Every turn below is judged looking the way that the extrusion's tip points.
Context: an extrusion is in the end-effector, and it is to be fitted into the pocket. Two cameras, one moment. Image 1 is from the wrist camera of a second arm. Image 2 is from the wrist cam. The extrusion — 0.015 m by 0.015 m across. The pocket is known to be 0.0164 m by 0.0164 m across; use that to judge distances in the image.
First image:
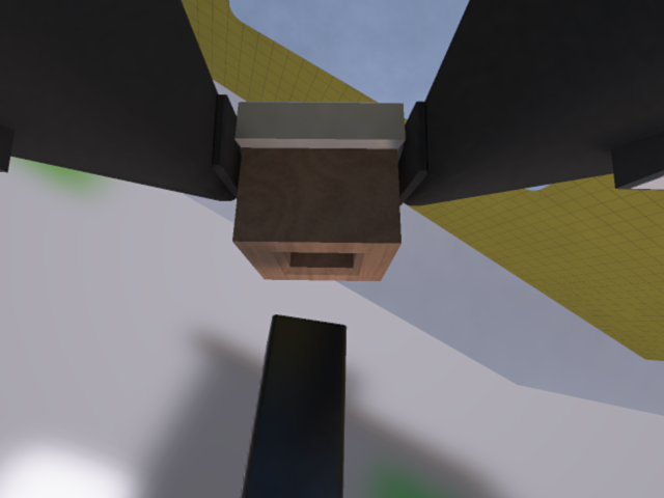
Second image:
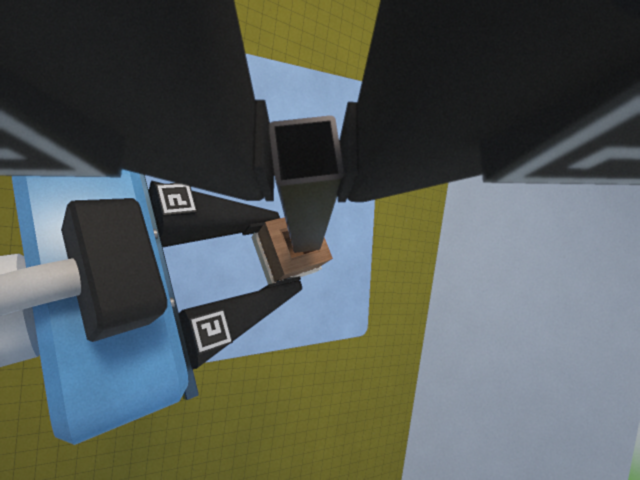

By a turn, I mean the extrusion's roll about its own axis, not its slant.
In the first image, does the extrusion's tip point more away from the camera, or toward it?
Away

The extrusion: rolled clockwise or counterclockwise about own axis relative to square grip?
Counterclockwise

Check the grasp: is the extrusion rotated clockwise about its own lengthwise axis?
No
